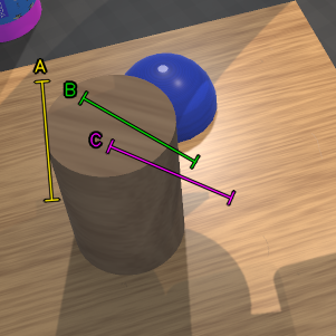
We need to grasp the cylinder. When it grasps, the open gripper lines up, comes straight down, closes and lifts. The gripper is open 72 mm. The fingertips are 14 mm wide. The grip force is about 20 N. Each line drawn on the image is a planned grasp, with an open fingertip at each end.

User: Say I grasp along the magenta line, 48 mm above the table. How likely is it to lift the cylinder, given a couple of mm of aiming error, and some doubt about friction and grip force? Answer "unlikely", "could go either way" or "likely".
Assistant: unlikely
